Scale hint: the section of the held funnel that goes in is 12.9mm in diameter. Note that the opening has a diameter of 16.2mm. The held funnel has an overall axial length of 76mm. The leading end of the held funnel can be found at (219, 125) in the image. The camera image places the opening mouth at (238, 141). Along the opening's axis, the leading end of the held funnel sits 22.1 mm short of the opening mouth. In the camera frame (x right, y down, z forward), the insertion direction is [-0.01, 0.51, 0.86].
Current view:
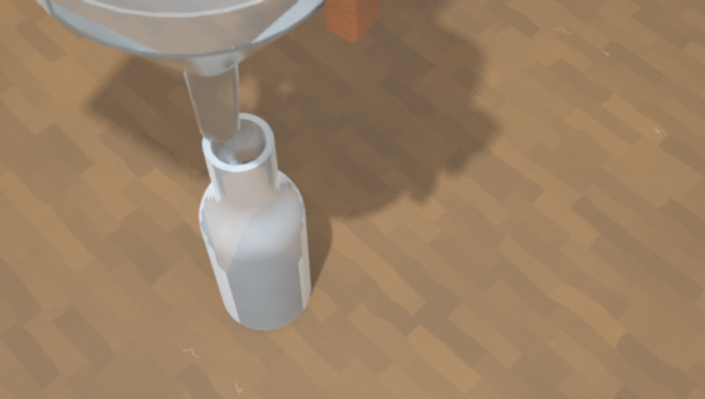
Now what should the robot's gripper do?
Swing the held funnel's upper end 2° left and 3° to the far side, pivoting on its tip. Shift the held funnel 4.0 mm right and 9.6 mm to the far side. Then guide it straight in.
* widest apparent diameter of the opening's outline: 57 px
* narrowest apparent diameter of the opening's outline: 46 px
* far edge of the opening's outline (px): (233, 119)
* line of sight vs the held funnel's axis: 34°
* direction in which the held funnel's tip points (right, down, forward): [-0.06, 0.48, 0.88]
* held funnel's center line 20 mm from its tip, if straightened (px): (208, 74)
